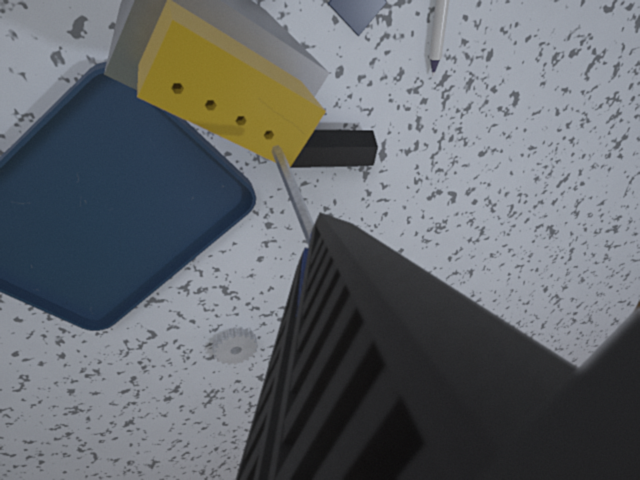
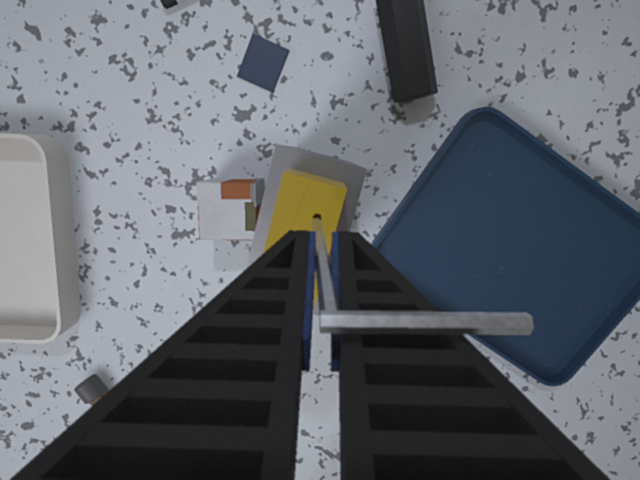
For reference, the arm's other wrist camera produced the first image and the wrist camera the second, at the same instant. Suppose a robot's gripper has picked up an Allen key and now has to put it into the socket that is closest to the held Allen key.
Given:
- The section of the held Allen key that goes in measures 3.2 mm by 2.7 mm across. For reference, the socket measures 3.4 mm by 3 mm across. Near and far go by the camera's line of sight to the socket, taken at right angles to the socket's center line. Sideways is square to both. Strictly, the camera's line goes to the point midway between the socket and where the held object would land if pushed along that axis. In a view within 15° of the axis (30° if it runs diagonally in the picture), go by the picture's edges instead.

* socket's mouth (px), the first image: (268, 135)
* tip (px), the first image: (276, 149)
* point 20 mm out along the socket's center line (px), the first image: (284, 165)
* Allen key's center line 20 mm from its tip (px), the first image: (291, 186)
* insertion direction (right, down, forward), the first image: [-0.30, -0.59, 0.75]
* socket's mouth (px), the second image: (317, 217)
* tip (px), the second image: (316, 222)
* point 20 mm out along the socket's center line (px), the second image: (315, 227)
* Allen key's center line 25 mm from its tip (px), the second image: (318, 238)
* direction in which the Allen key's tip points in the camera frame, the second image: [-0.03, -0.21, 0.98]
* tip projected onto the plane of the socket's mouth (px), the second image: (317, 217)
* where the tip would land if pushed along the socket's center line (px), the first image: (269, 135)
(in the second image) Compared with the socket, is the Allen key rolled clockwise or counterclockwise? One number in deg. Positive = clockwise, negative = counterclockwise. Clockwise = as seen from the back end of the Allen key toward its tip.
-14
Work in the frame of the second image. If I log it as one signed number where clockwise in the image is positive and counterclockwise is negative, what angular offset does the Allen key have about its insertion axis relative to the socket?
-14°
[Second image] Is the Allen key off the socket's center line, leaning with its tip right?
no
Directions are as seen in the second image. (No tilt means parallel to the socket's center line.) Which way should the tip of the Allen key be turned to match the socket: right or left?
Right
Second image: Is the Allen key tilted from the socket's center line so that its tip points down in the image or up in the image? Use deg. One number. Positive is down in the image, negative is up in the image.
-1
